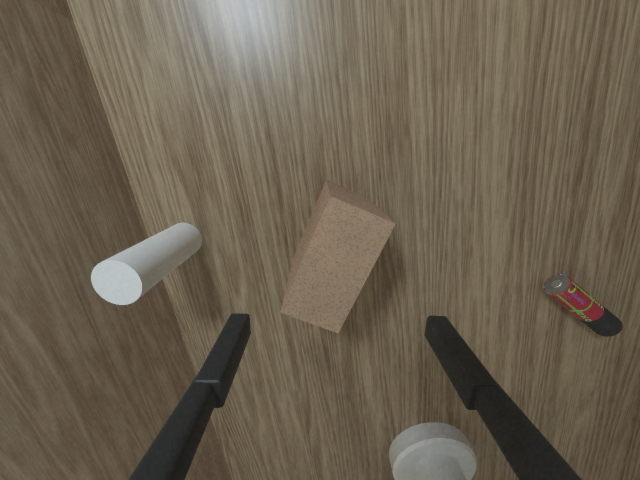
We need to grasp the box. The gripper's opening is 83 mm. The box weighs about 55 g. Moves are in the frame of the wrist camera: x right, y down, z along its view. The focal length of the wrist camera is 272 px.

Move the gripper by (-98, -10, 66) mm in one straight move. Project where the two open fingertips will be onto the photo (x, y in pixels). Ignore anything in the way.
(137, 281) and (253, 282)

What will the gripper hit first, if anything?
The box

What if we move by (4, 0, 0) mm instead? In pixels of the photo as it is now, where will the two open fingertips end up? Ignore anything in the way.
(259, 324) and (434, 326)

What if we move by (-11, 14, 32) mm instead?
(246, 330) and (386, 332)

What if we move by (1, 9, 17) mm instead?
(259, 330) and (414, 332)

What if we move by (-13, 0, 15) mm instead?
(233, 315) and (390, 317)

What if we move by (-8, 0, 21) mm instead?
(246, 312) and (397, 314)

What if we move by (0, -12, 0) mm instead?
(250, 299) and (425, 301)

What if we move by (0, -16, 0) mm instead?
(250, 289) and (425, 291)

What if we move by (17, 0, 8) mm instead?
(289, 318) and (453, 320)
